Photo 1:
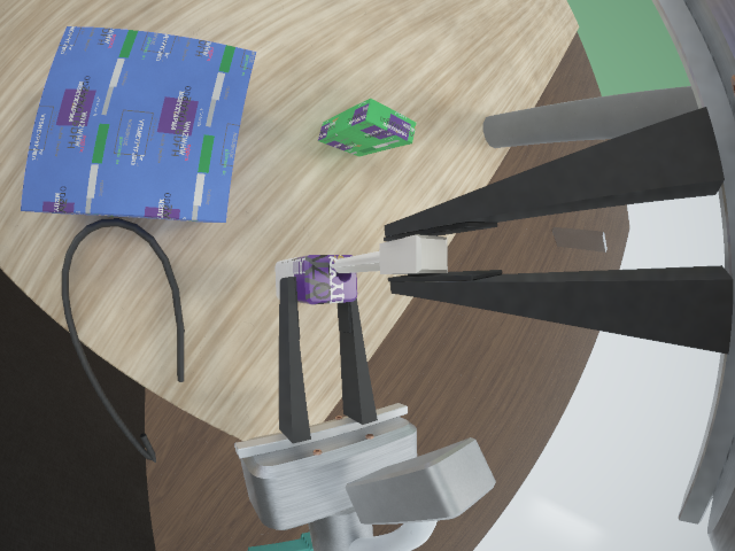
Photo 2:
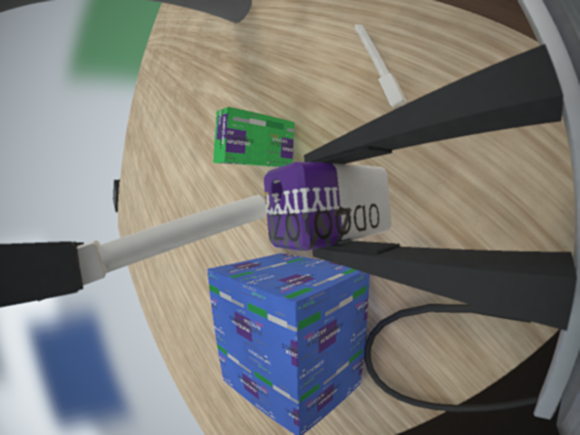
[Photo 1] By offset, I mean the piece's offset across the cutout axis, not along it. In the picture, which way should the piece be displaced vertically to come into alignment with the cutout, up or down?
Down

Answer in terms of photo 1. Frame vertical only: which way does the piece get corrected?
Toward the bottom

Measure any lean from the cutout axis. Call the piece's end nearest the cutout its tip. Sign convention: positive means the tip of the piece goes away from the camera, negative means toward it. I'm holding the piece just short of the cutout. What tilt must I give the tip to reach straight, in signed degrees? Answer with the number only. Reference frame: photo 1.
-11

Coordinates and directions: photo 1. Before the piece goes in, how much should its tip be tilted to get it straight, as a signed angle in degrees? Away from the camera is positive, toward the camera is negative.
-11°

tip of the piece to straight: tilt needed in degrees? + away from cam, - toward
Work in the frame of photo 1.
-11°

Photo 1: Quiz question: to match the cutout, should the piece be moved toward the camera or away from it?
Away from it

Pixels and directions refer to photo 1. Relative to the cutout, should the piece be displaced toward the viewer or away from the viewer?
Away from the viewer

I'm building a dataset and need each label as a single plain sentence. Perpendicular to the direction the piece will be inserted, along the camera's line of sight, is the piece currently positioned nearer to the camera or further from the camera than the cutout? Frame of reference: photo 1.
It is positioned nearer to the camera.
